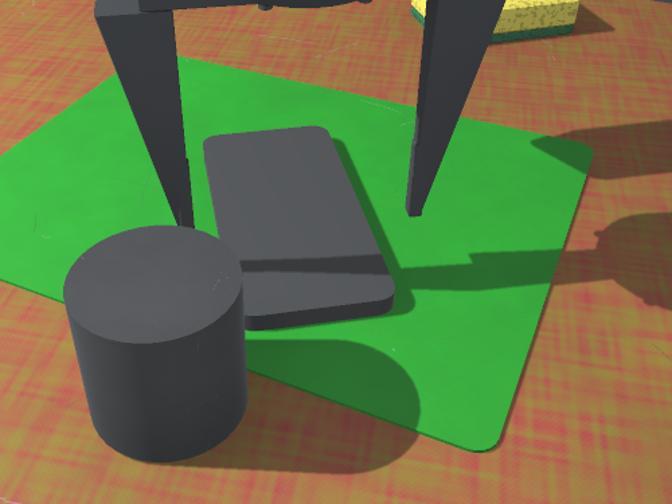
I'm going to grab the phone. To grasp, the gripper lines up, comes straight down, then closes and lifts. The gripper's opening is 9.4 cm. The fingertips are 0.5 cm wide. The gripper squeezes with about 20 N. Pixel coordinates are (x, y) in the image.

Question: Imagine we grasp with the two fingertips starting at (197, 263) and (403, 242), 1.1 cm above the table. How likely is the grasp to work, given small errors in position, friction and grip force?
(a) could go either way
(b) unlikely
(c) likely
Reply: b
